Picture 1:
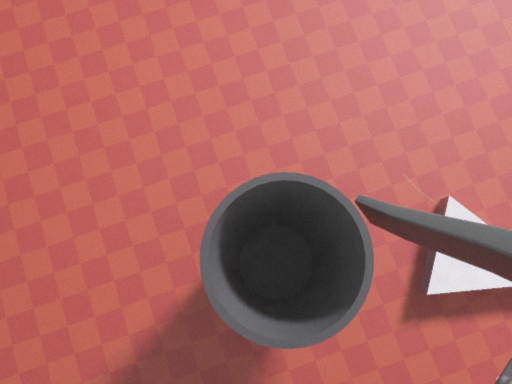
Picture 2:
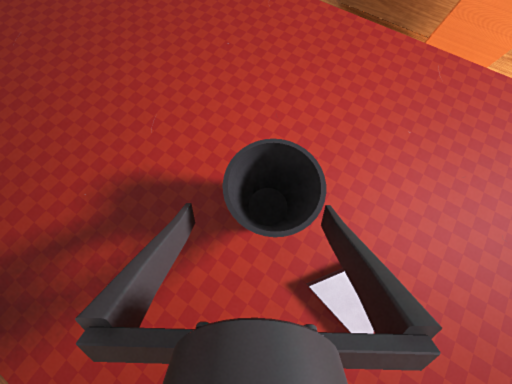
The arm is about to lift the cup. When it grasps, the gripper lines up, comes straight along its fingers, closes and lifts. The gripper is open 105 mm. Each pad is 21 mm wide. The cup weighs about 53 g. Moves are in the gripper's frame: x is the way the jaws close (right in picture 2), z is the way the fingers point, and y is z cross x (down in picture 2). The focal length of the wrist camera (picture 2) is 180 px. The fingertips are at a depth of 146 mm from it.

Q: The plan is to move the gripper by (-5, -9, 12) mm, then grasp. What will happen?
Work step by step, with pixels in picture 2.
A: Open fingertips: (189, 196) and (314, 198)
Their height above the table: 51 mm
Way in: clear.
The fingers overlap it by 45 mm from their tips.
Width at the pads: 65 mm
Once gripped, the pads press on it about 10° from head-on.
Weight: about 53 g
Center of mass: (270, 198)
The pads can hold that.
Answer: It's held firmly, and lifts cleanly.

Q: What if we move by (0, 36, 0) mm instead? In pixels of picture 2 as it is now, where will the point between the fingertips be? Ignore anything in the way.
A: (257, 246)

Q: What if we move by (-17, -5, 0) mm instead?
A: (236, 209)

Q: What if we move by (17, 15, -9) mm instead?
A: (278, 237)

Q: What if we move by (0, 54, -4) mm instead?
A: (257, 264)

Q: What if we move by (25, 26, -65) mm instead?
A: (300, 322)

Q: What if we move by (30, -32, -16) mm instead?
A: (304, 190)

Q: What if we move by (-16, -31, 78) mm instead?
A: (244, 149)
